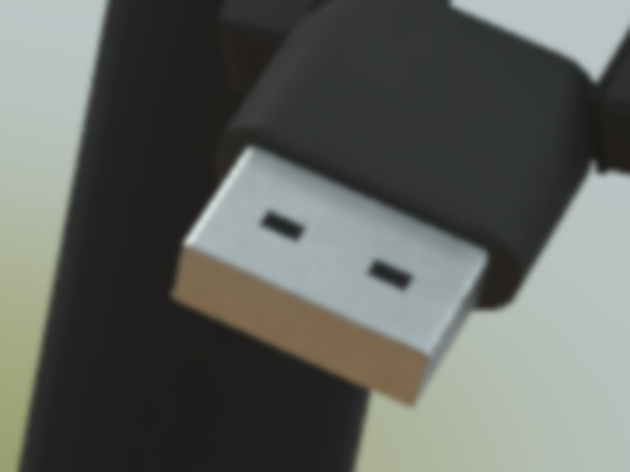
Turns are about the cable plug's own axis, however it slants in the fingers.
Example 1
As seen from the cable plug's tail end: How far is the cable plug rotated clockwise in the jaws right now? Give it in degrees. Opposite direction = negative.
-17.3

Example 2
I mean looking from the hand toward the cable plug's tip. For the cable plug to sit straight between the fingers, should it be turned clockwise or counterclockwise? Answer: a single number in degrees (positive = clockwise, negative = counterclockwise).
17.3

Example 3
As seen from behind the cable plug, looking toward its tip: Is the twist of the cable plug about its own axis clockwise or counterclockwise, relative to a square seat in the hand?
Counterclockwise

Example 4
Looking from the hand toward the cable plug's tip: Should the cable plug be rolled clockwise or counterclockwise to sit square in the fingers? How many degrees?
17.3° clockwise
